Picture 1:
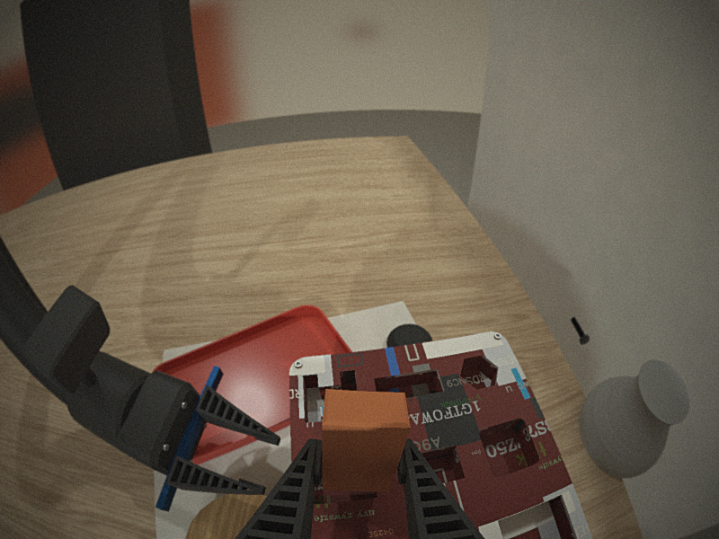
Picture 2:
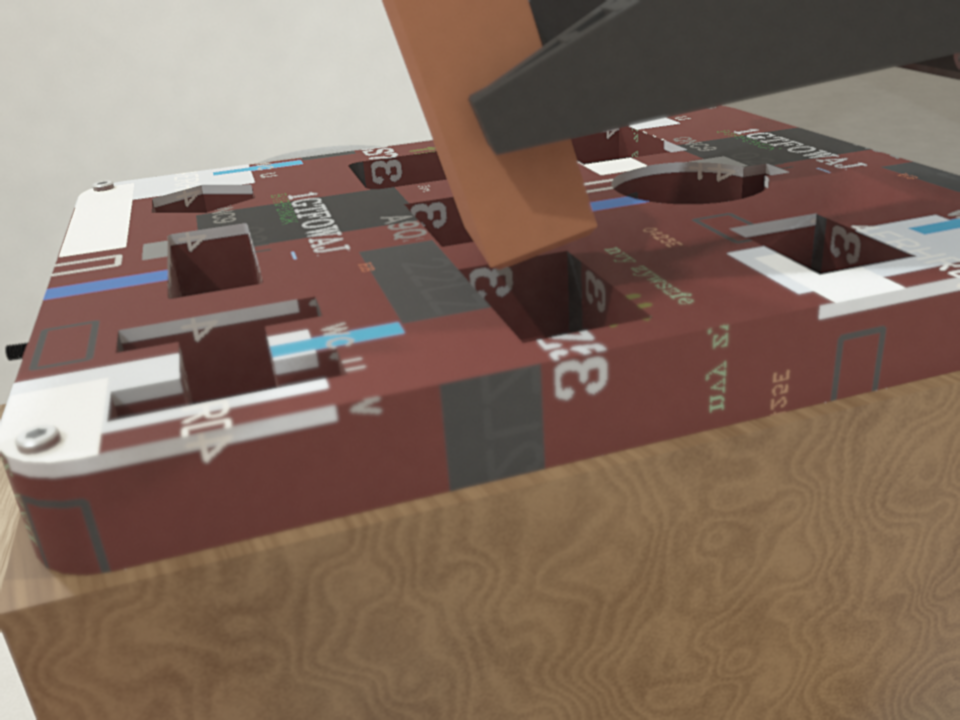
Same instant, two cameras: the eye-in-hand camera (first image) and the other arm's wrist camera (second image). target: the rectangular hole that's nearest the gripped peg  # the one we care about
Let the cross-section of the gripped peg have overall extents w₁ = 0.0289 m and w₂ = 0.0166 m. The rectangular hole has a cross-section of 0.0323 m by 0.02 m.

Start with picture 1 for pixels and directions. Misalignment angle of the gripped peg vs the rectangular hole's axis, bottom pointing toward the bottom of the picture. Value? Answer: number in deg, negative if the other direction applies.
14.9

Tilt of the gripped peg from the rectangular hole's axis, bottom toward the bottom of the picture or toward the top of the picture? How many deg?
14.9° down

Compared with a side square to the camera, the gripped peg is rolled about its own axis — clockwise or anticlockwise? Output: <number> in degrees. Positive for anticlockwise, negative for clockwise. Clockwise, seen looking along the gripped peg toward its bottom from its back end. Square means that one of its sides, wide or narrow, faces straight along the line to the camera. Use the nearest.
7.2

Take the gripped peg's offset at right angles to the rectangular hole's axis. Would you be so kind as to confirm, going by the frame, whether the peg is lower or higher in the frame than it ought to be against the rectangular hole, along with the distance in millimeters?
Higher, 1.3 mm

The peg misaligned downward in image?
No

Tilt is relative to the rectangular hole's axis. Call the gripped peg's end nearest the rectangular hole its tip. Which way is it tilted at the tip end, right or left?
left

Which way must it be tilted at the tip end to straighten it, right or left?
right

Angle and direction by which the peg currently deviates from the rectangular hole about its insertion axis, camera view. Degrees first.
7.9° clockwise

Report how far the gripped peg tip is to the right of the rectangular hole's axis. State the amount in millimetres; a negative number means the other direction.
7.5

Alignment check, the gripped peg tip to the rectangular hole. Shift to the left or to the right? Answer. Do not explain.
Left
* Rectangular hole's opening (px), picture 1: [340, 482]
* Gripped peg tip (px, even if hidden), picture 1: [355, 476]
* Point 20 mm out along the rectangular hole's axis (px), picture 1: [337, 472]
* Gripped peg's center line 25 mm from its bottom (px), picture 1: [360, 448]
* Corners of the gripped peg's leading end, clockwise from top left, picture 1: [327, 462], [384, 464], [385, 490], [325, 488]
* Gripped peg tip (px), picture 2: [527, 233]
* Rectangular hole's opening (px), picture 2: [547, 291]
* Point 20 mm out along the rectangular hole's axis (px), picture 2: [543, 165]
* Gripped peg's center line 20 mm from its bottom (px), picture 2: [486, 112]
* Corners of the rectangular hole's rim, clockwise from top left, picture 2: [457, 269], [567, 250], [653, 317], [522, 343]
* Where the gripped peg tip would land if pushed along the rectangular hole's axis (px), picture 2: [529, 276]
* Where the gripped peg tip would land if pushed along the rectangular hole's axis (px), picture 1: [356, 480]
